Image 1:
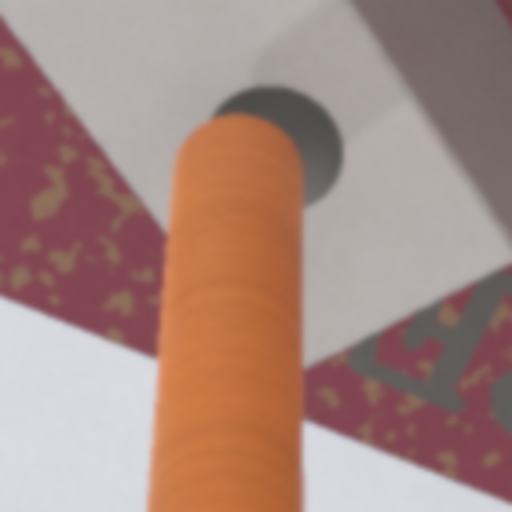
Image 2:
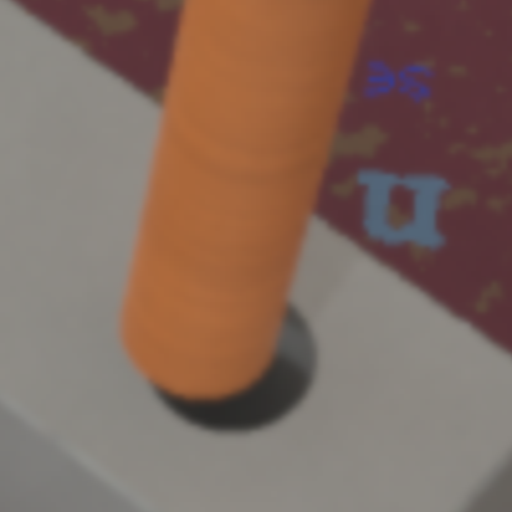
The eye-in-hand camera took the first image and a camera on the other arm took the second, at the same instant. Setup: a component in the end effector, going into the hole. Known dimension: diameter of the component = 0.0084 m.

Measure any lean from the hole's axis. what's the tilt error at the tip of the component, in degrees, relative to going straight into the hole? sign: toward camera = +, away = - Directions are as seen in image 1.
-2°

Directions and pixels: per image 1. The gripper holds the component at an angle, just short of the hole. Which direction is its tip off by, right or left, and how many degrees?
Left, 7 degrees

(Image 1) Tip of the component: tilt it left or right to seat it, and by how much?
Right by 7°

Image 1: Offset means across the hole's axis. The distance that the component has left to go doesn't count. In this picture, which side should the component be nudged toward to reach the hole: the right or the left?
It should be nudged toward the right.

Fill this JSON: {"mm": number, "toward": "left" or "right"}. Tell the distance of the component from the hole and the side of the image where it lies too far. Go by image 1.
{"mm": 1.8, "toward": "left"}
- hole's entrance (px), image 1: (273, 150)
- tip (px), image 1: (238, 174)
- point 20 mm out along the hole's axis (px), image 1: (232, 302)
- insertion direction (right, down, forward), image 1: [0.10, -0.59, 0.80]
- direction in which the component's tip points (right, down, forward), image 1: [-0.02, -0.59, 0.80]
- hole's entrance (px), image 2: (230, 356)
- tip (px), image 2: (198, 329)
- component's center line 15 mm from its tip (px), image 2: (234, 177)
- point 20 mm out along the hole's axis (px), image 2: (237, 166)
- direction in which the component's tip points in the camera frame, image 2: [-0.06, 0.52, 0.85]
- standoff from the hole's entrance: 3.8 mm
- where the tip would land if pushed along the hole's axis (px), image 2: (197, 363)
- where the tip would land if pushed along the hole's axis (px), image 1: (245, 147)
